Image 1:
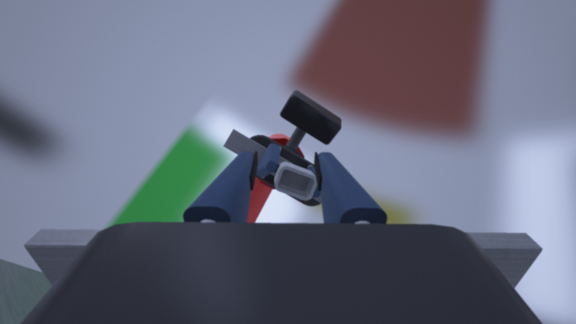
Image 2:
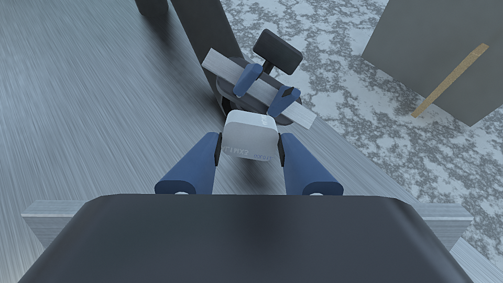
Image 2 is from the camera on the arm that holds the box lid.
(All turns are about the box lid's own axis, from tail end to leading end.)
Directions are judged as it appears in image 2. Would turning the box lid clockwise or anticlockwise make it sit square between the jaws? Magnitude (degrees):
Anticlockwise, 10°

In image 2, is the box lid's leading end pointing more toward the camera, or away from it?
Away

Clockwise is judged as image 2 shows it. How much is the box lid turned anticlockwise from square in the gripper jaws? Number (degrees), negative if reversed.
-10
